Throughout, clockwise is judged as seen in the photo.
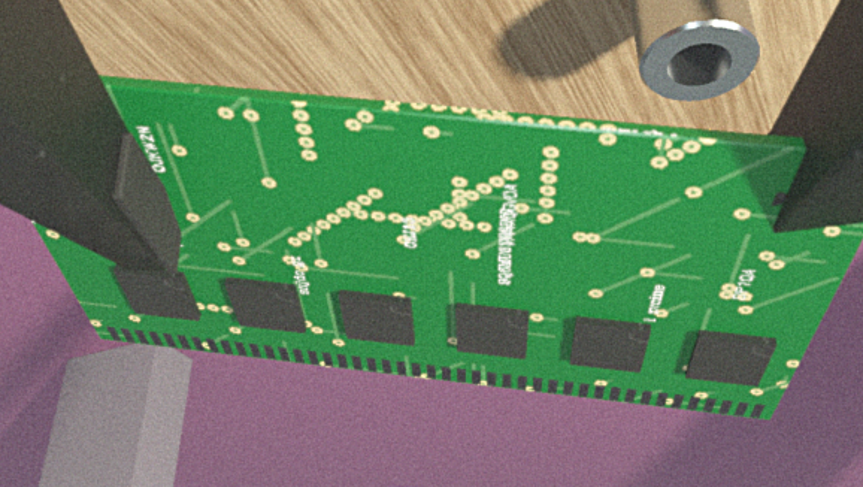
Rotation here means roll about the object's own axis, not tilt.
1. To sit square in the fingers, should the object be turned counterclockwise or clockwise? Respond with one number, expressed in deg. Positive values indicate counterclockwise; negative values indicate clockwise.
8
